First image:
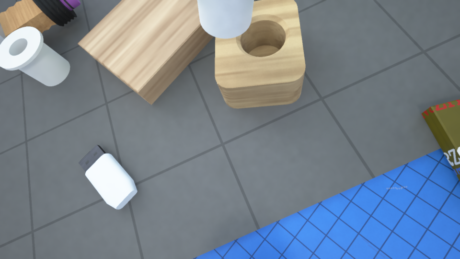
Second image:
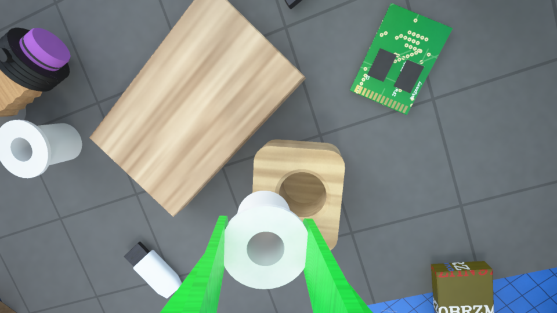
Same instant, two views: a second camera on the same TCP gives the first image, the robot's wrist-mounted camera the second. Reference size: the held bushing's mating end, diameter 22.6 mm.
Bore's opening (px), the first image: [262, 35]
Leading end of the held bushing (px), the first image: [225, 17]
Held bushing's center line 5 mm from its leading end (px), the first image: [225, 8]
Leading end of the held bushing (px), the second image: [263, 215]
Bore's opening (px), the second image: [302, 196]
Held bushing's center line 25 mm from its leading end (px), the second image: [265, 244]
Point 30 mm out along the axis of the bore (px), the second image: [298, 221]
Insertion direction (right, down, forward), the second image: [0.14, -0.19, 0.97]
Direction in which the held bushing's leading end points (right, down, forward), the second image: [-0.05, -0.21, 0.98]
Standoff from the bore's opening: 18.9 mm
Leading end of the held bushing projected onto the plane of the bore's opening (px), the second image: [270, 200]
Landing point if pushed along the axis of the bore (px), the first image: [232, 45]

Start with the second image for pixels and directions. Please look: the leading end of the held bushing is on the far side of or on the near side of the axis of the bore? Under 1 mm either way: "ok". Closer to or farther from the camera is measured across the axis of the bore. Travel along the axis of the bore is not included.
Far side

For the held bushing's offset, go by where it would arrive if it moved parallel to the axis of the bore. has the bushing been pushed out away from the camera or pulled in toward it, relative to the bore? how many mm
pushed out away from the camera, 7.1 mm

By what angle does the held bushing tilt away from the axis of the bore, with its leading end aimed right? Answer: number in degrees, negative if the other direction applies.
-11

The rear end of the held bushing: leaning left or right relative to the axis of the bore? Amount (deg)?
Right, 11°

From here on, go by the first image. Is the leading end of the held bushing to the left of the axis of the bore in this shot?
Yes

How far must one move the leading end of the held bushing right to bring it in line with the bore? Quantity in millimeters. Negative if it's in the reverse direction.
+15.5
